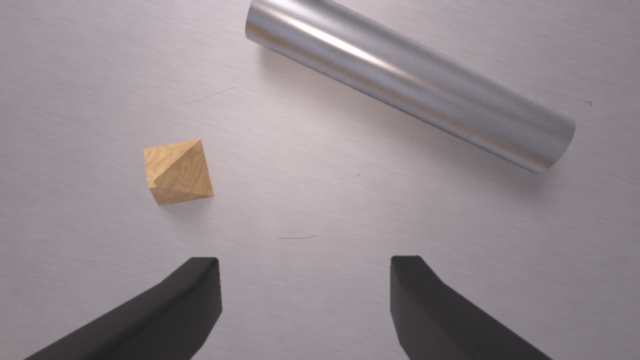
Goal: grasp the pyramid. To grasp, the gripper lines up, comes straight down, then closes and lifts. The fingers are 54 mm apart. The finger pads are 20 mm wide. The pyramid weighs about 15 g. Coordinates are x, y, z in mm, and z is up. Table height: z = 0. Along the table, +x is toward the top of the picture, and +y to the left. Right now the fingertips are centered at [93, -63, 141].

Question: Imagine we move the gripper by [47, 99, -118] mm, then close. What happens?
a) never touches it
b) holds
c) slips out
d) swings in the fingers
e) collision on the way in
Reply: a

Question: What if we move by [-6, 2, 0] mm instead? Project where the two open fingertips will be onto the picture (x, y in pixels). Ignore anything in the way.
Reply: [215, 303] and [383, 302]

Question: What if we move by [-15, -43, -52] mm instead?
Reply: [347, 266] and [466, 265]

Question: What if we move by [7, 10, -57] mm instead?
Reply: [235, 216] and [351, 214]

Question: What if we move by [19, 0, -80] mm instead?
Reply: [263, 182] and [368, 180]
